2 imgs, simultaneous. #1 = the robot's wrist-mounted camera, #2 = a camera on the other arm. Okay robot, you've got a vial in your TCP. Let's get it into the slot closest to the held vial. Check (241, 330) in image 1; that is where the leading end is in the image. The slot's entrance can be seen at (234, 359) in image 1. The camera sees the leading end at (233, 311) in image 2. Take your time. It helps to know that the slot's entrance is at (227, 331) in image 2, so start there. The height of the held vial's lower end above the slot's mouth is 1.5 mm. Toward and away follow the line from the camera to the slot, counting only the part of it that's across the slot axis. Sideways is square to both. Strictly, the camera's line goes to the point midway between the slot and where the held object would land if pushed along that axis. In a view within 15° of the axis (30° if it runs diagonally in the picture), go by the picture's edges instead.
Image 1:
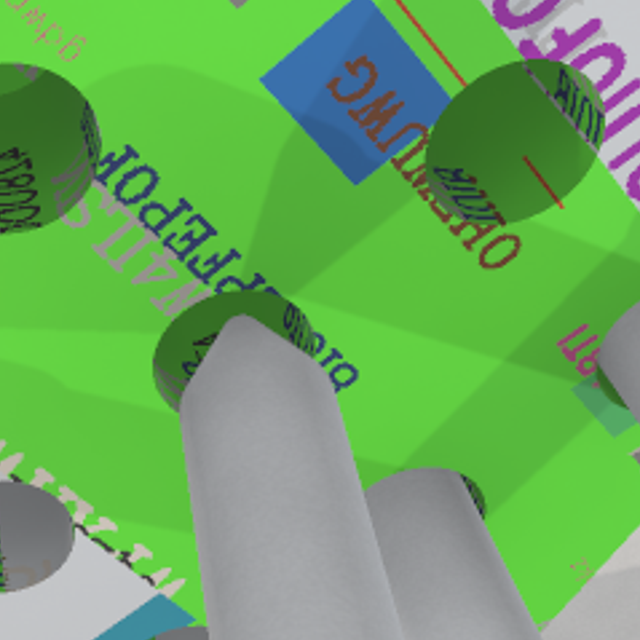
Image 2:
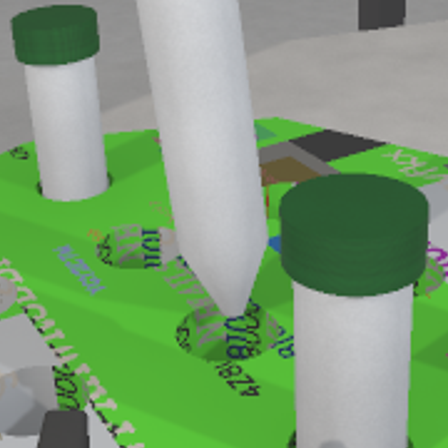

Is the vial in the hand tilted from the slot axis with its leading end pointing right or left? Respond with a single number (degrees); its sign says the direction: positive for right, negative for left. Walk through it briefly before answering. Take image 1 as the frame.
Leading end at (241, 330)
50 mm back along its center line: (288, 559)
If it were straight, that would be at (322, 559)
The difference has a component of 33.0 px left
At about 8.29 px/mm, that's 33.0 / 8.29 = 4.0 mm
Its tail end leans asin(4.0 / 50) = 5° that way, so its leading end points right
=> 5
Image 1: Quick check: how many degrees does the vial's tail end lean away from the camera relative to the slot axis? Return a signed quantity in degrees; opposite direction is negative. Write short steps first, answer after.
If it were straight, the vial would be seen about 37° from end-on
It's seen about 35° from end-on
Its tail end leans 37 - 35 = 2° toward the camera, so its leading end points away from the camera
=> -2
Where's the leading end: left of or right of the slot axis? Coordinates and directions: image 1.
right
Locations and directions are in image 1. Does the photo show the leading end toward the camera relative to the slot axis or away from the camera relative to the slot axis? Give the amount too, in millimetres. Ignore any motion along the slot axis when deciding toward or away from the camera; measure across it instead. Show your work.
Image 1: leading end at (241, 330), slot at (234, 359)
Image 2: leading end at (233, 311), slot at (227, 331)
Let g be the gap along the axis, d the offset away from image 1's camera, and s the offset to the right in image 1
s ≈ 2.4 mm
In image 1 it looks -3.9 mm out along the axis: 0.61 g + 0.79 d - 0.01 s = -3.9
In image 2 it looks 4.8 mm out along the axis: 0.83 g - 0.56 d + 0.05 s = 4.8
Solving: g = 1.5 mm, d = -6.1 mm
=> toward, 6.1 mm
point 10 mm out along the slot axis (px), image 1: (247, 398)
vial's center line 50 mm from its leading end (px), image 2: (205, 123)
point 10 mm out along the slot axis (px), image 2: (225, 296)
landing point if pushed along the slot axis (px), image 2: (233, 316)
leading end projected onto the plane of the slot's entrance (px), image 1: (238, 324)
